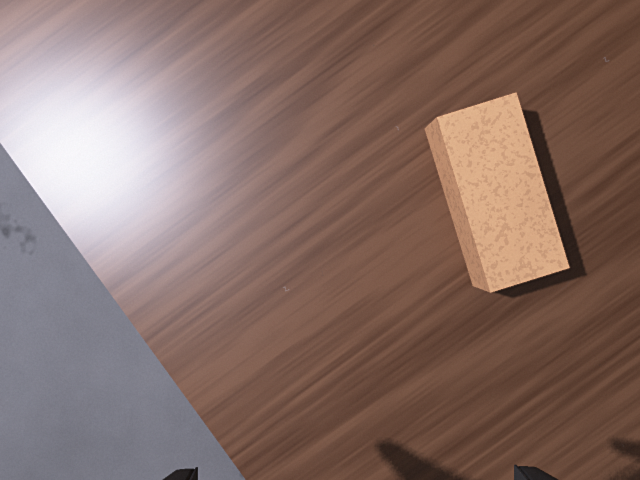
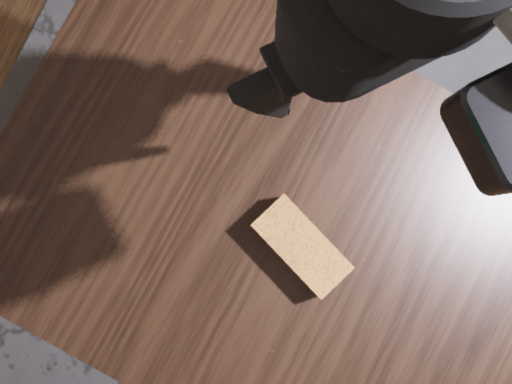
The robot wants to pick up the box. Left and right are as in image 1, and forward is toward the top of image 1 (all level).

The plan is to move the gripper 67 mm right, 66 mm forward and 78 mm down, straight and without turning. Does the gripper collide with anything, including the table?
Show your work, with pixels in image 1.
Path of the gripper's tip: (356, 473) to (518, 217)
Height above the table: 103 mm to 26 mm
Nothing is in the way.
Answer: No

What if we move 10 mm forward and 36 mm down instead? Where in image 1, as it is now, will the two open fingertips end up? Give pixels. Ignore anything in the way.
(220, 394) and (476, 393)

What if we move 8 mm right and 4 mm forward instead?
(229, 457) and (545, 455)

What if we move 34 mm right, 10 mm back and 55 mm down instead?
(329, 437) and (559, 435)

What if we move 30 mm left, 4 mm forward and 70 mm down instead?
(154, 384) and (369, 383)

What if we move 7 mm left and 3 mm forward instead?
(169, 465) and (486, 462)
